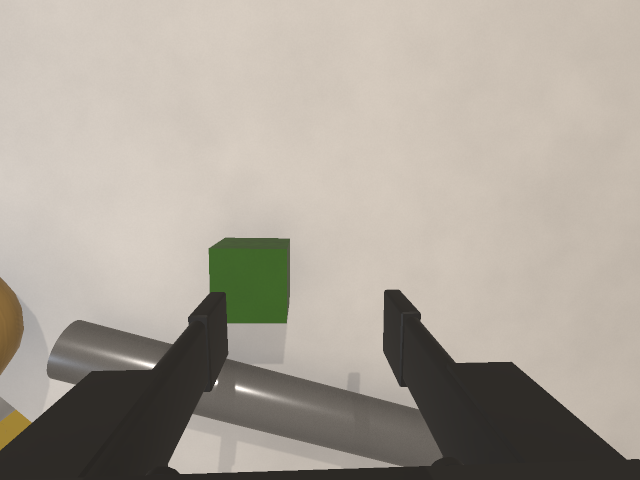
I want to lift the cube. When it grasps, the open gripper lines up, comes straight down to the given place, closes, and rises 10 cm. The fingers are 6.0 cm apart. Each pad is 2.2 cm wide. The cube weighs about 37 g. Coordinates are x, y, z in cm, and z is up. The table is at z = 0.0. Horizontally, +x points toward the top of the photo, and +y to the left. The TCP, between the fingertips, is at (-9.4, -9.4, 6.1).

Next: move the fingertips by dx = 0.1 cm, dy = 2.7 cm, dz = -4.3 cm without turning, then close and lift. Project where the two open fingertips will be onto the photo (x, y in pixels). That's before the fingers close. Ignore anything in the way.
(189, 290) and (310, 288)

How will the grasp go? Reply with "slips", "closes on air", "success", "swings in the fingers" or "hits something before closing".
success

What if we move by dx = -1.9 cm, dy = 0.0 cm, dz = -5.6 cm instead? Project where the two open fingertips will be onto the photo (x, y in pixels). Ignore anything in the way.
(249, 319) and (361, 317)

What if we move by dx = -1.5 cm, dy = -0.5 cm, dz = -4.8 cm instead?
(256, 317) and (372, 315)
